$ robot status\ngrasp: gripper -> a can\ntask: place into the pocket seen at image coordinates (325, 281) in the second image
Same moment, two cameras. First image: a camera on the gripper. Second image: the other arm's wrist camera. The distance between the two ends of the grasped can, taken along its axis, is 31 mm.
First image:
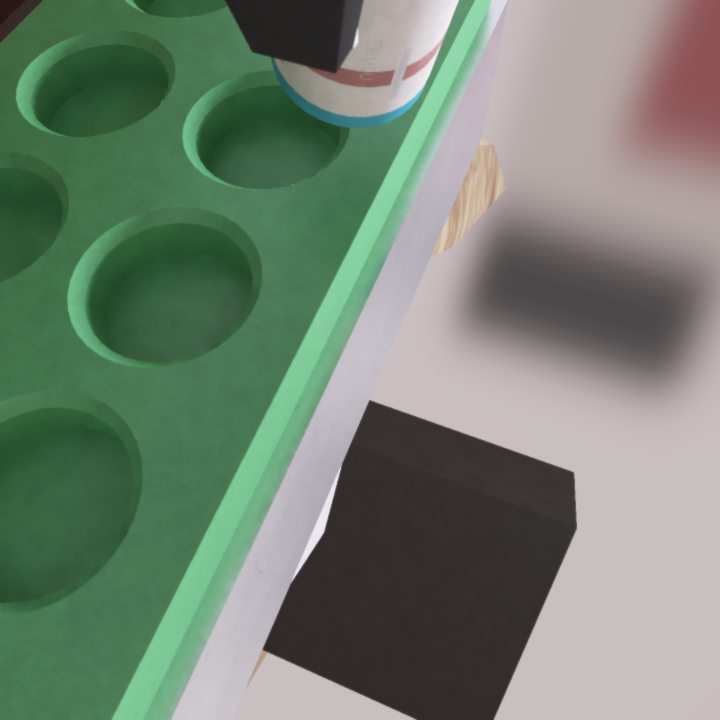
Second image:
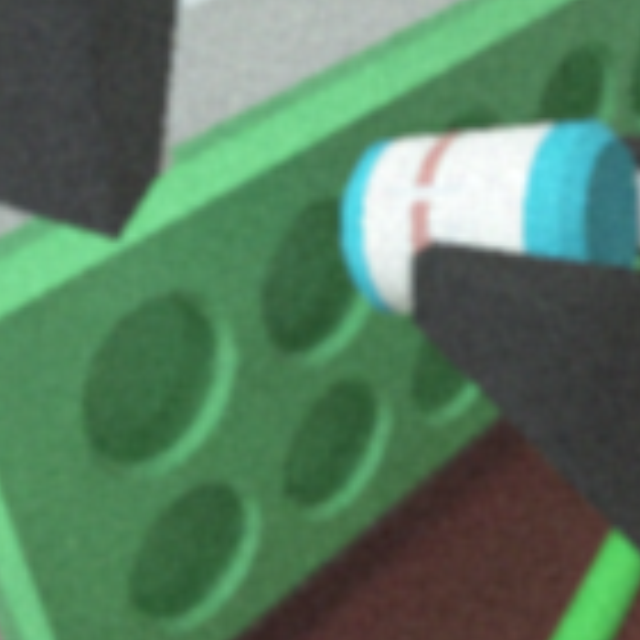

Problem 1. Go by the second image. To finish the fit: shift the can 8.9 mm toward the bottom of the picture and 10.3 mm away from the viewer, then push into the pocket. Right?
Not yet. Swing the can's rear end 20 degrees toward the bottom of the picture, pivoting on its leading end. Then make that move, and push it straight in.

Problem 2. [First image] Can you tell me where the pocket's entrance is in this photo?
[266, 126]

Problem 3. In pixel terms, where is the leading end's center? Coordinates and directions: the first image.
[349, 64]

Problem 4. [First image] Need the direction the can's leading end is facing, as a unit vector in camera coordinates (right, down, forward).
[-0.14, 0.19, 0.97]

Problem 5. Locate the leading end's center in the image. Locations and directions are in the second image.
[379, 229]

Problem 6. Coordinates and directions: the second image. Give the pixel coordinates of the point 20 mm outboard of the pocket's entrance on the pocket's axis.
[437, 330]

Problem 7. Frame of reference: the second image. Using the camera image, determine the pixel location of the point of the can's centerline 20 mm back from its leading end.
[525, 223]

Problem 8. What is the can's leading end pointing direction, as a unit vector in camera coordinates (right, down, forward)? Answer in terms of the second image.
[-0.81, -0.10, 0.57]

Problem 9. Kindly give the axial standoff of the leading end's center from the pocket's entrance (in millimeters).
12.6

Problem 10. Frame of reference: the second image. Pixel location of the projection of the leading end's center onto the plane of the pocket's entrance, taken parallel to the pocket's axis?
[306, 201]

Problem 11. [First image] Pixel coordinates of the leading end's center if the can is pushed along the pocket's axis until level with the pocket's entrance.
[352, 138]

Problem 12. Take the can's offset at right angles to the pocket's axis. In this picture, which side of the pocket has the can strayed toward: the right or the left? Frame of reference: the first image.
It has strayed toward the right.

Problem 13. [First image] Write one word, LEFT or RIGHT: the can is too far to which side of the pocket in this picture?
RIGHT

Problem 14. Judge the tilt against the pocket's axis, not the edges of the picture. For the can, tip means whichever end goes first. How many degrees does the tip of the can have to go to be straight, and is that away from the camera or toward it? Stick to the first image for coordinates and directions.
18°, toward the camera

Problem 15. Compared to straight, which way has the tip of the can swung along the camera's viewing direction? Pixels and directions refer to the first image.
Away from the camera
